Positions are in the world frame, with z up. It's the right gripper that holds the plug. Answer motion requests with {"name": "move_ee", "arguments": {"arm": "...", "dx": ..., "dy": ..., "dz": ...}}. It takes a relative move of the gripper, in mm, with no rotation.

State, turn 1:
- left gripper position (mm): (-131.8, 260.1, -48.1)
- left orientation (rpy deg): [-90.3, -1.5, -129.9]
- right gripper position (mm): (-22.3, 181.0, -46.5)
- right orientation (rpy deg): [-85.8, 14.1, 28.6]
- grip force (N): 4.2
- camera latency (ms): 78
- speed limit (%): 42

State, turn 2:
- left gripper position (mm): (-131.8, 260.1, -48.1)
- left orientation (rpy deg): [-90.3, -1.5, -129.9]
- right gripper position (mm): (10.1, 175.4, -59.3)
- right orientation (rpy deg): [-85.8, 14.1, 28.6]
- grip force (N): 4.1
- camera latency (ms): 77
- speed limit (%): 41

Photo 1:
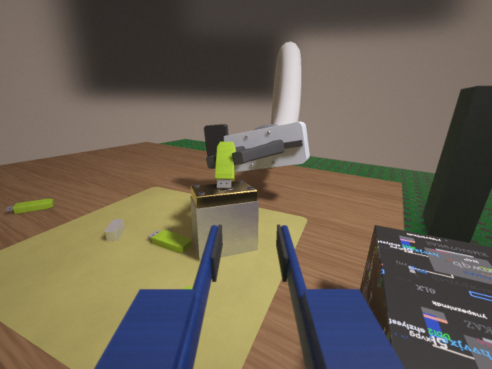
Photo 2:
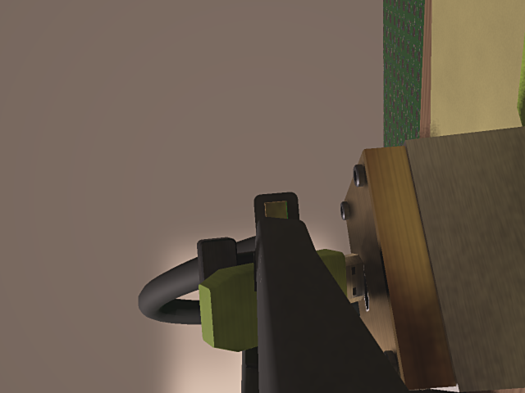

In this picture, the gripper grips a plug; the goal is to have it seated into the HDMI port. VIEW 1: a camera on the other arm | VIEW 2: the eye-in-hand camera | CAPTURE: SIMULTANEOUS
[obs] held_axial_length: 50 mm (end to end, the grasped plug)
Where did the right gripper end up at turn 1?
(-22.3, 181.0, -46.5)
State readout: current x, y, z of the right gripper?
(10.1, 175.4, -59.3)
